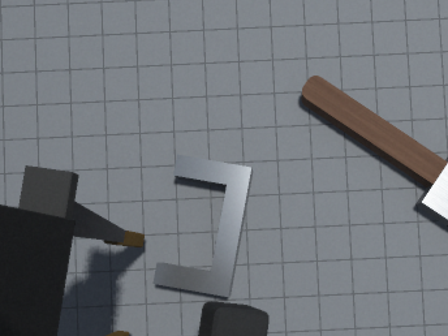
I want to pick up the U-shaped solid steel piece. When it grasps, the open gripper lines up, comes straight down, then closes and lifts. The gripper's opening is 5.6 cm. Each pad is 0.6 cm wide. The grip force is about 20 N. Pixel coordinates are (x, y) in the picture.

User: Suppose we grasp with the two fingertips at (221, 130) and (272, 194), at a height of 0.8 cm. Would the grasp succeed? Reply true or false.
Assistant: false
